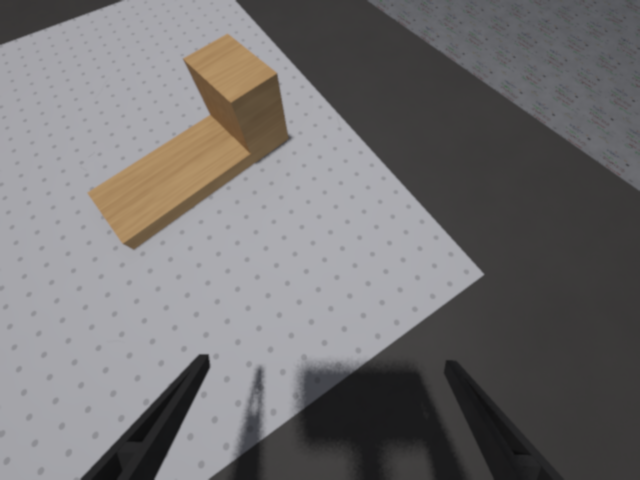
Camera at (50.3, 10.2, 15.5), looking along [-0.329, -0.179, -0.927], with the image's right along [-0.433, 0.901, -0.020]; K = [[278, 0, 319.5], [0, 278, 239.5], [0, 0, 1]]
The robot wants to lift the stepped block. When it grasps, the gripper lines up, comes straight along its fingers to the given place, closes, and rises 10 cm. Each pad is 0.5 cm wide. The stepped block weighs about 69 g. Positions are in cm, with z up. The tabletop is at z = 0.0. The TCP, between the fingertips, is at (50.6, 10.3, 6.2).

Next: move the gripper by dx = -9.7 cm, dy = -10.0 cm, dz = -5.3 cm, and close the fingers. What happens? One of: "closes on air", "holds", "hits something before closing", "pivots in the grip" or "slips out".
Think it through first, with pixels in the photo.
Open fingertips: (198, 144) and (305, 144)
Their height above the table: 0.9 cm
Way in: a finger hits the stepped block at (196, 147).
Answer: hits something before closing

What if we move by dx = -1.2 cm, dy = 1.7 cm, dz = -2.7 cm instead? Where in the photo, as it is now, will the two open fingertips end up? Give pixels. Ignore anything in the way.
(286, 350) and (467, 354)

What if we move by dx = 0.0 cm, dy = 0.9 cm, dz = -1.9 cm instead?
(251, 371) and (448, 376)

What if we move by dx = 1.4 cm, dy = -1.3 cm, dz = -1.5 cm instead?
(171, 381) and (377, 386)

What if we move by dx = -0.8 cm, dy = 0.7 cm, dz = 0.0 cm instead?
(242, 345) and (473, 351)

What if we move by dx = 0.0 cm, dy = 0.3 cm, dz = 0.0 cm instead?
(216, 366) and (453, 372)

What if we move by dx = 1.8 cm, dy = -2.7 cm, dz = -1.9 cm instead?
(142, 373) and (337, 378)
